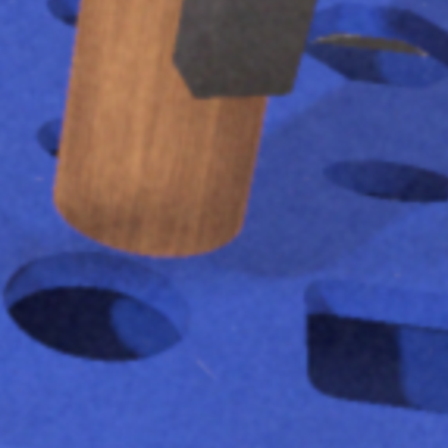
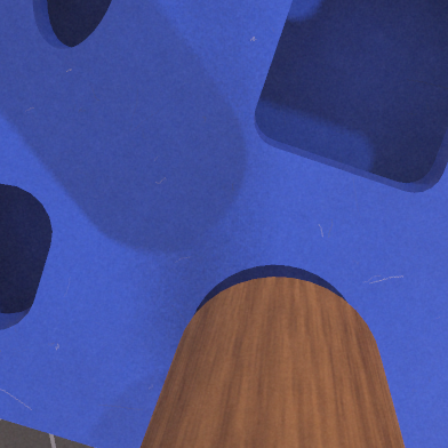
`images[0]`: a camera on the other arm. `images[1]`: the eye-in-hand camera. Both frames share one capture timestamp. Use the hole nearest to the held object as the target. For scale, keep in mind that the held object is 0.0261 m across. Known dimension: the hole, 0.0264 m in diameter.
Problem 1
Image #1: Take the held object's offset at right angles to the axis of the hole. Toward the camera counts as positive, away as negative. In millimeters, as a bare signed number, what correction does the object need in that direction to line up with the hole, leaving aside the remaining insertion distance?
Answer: 1.5
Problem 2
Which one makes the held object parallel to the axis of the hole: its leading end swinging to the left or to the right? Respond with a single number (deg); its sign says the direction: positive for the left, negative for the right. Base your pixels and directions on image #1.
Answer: 0.2
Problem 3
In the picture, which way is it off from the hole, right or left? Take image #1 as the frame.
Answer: right
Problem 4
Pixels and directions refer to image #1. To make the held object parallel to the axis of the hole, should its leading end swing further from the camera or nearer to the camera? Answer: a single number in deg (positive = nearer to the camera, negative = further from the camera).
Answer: -2.0
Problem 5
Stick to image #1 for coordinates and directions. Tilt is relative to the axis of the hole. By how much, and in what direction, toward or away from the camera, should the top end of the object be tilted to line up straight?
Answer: 2.0° toward the camera
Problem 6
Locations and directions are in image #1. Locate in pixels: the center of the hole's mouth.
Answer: (97,305)
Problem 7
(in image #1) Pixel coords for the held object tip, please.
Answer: (148,205)
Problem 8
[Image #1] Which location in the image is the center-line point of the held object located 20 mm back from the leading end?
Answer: (170,76)
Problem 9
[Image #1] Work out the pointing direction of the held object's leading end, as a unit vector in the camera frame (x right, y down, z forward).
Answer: [-0.07, 0.82, 0.56]
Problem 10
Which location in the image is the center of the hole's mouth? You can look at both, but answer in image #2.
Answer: (274,347)
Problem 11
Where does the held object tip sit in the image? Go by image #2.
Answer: (277,376)
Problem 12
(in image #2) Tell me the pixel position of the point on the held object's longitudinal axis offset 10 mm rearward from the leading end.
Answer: (275,422)
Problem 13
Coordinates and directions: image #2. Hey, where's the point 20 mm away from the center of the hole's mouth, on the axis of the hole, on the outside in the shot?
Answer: (275,426)
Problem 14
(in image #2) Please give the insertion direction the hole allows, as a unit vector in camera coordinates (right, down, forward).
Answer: [0.00, -0.17, 0.99]
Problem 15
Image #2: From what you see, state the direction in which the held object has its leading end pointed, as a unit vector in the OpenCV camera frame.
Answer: [0.03, -0.16, 0.99]
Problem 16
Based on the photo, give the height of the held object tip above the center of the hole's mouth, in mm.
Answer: 16.9 mm
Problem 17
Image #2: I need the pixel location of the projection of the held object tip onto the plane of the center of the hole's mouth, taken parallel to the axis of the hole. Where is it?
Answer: (276,317)
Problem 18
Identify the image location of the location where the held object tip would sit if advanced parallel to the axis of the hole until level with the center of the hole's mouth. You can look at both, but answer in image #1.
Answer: (130,304)
